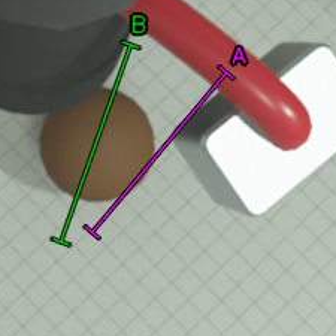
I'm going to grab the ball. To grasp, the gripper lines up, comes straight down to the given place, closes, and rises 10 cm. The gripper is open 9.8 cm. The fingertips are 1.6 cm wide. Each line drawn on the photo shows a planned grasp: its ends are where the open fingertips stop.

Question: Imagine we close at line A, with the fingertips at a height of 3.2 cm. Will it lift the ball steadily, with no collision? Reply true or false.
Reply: false
